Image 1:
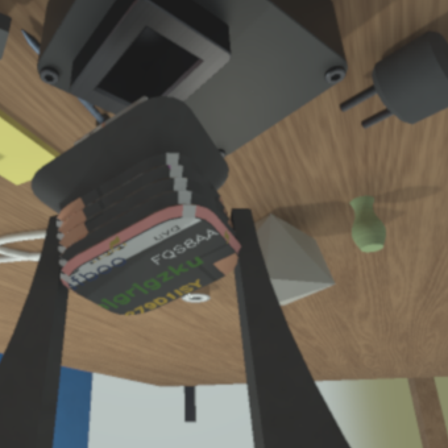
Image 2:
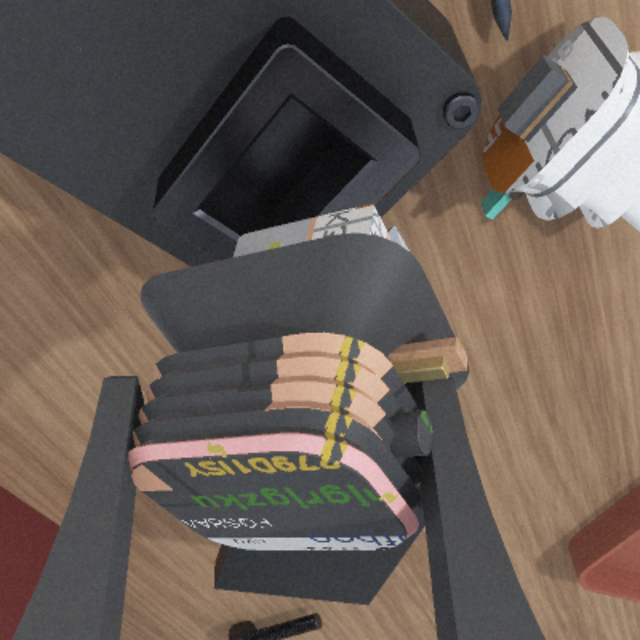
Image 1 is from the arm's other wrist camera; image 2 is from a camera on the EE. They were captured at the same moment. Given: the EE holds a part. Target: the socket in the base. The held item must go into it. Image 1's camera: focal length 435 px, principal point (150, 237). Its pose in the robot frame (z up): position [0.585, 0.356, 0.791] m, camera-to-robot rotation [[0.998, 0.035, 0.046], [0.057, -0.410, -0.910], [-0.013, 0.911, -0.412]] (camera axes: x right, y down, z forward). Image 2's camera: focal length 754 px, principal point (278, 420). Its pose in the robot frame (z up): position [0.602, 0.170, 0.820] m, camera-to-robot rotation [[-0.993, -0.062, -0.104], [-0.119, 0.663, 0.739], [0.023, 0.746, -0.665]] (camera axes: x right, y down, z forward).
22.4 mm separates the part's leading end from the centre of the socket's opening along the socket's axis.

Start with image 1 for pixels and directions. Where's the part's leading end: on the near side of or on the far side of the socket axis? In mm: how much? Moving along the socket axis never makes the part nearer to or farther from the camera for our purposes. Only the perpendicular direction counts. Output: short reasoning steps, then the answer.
Image 1: tip at (123, 135), socket at (146, 76)
Image 2: tip at (324, 250), socket at (283, 188)
Let g be the gap along the axis, d the offset away from image 1's camera, and s the offset to the right in image 1
s ≈ -6.5 mm
In image 1 it looks 17.2 mm out along the axis: 0.71 g + 0.7 d + 0.02 s = 17.2
In image 2 it looks 10.9 mm out along the axis: 0.52 g - 0.84 d - 0.14 s = 10.9
Solving: g = 22.4 mm, d = 2.0 mm
Answer: Far side, 2.0 mm
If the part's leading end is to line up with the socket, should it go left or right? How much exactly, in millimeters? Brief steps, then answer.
Tip at (123, 135), socket at (146, 76)
Gap along the axis ≈ 22.4 mm
Pushed straight in, it lands at (126, 79)
Its miss has a component of 20.0 px left
Scale that way ≈ 3.09 px/mm
Offset = 20.0 / 3.09 = 6.5 mm
Answer: Right, 6.5 mm
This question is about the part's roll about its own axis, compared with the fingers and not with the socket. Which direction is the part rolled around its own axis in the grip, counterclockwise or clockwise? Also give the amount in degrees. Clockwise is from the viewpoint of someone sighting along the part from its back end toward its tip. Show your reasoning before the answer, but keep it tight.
Across its tip, its midline runs from (91, 155) to (157, 114)
Square in the fingers, that would run from (83, 142) to (163, 128)
So it's rolled about 28° counterclockwise
Answer: Counterclockwise, 28 deg
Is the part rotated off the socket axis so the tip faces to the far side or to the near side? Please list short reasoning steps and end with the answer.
If it were straight, the part would be seen about 53° from end-on
It's seen about 40° from end-on
Its back end leans 53 - 40 = 13° to the near side, so its tip points to the far side
Answer: Far side
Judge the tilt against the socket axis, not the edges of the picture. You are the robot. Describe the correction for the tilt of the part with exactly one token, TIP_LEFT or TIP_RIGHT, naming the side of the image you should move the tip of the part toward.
TIP_RIGHT
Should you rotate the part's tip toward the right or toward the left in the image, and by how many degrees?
Toward the right, 11°
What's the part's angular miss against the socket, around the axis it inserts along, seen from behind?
25 degrees clockwise
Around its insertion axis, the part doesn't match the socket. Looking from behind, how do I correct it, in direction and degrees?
Counter-clockwise by 25°
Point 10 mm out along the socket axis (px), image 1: (145, 100)
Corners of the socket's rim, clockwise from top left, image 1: (147, 29), (199, 61), (145, 113), (97, 89)
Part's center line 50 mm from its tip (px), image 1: (155, 271)
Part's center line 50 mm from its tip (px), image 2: (268, 506)
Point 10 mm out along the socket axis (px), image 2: (284, 216)
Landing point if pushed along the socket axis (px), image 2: (317, 182)
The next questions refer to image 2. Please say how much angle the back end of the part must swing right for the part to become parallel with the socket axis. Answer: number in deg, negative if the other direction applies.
13
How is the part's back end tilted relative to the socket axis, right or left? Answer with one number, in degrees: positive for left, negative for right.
13
